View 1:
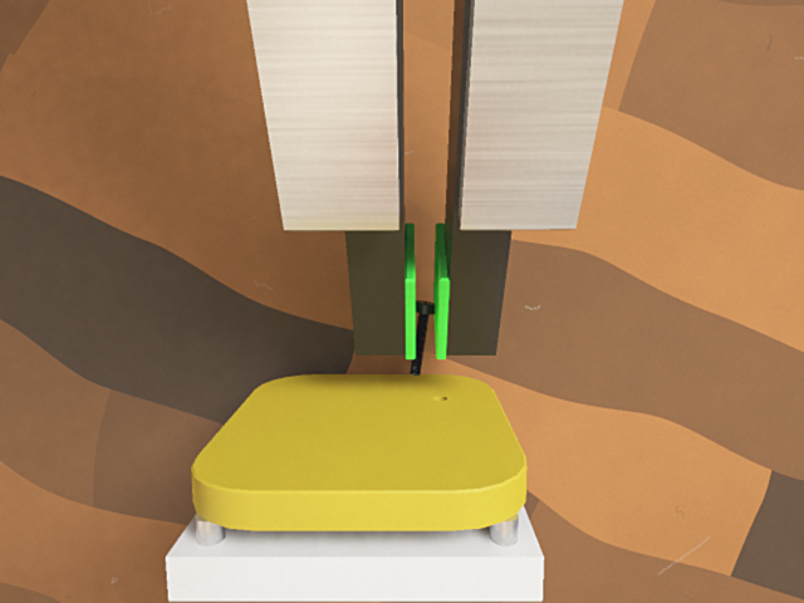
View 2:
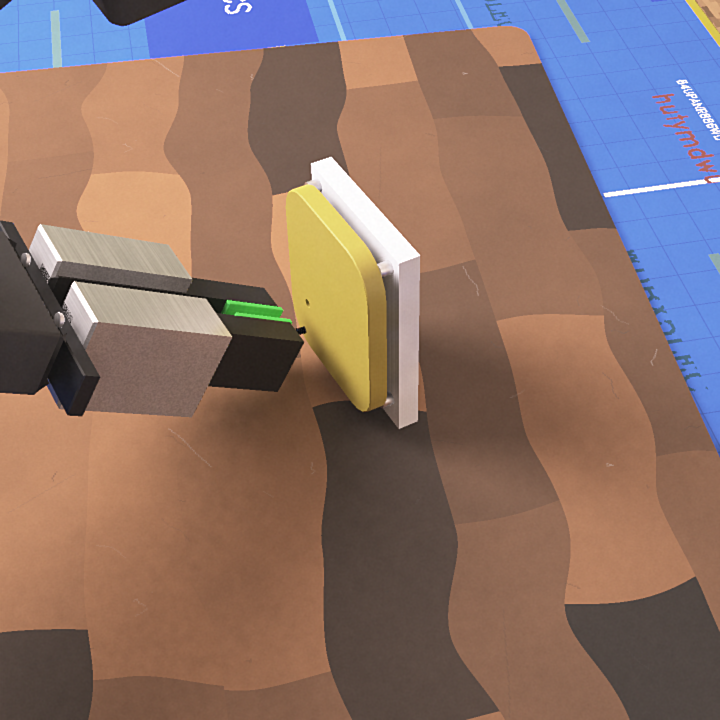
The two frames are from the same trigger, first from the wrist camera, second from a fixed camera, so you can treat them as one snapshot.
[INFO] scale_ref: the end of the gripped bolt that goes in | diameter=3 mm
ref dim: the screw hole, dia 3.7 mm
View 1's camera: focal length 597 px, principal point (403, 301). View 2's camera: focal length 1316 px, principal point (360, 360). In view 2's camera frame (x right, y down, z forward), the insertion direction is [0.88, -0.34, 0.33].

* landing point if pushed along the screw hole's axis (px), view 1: (414, 391)
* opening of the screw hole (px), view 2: (307, 303)
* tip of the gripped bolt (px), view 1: (414, 374)
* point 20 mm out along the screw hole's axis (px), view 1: (440, 320)
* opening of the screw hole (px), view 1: (439, 398)
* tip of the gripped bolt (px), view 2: (305, 329)
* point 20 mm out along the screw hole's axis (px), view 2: (260, 321)
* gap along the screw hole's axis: 5 mm
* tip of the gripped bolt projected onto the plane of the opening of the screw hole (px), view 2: (316, 325)
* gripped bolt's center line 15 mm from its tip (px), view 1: (423, 318)
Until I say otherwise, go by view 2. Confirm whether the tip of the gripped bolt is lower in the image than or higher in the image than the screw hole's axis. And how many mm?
lower, 9 mm
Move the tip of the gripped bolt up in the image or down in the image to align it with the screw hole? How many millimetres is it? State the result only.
up, 9 mm
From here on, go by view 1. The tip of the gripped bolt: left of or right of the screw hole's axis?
left
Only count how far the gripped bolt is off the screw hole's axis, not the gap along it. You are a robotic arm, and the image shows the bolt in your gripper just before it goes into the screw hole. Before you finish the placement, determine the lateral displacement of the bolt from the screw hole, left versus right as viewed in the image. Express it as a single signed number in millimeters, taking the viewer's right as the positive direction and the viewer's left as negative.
-6 mm
